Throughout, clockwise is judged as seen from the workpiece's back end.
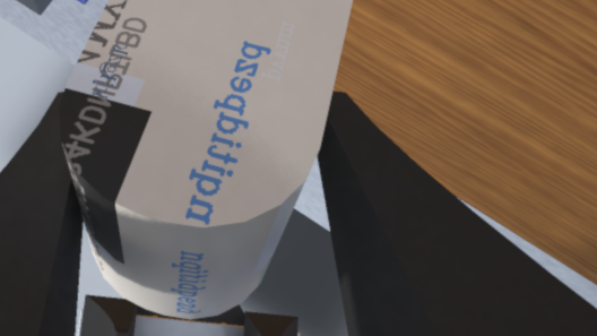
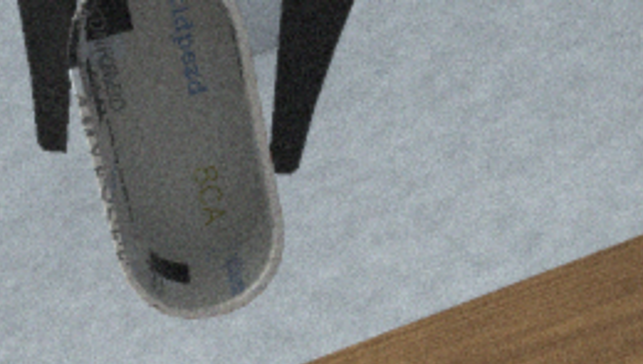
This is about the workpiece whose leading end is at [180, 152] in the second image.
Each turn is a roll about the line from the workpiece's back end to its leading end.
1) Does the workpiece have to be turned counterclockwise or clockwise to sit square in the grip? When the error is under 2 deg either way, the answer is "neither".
Counterclockwise
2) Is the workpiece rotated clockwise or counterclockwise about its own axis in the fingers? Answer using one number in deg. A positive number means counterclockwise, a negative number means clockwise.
-19
